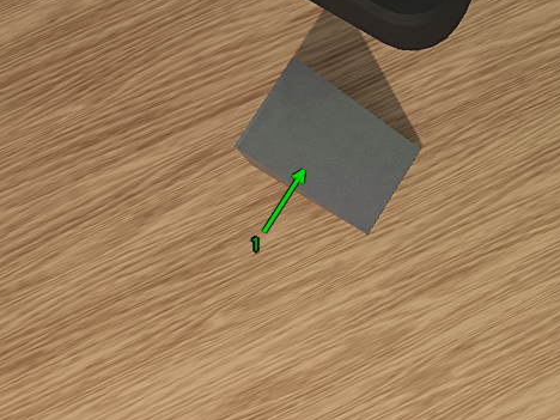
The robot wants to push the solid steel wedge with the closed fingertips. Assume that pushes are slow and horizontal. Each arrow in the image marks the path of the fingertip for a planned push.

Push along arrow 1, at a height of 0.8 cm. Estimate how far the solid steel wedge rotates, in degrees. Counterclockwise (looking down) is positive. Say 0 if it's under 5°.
0
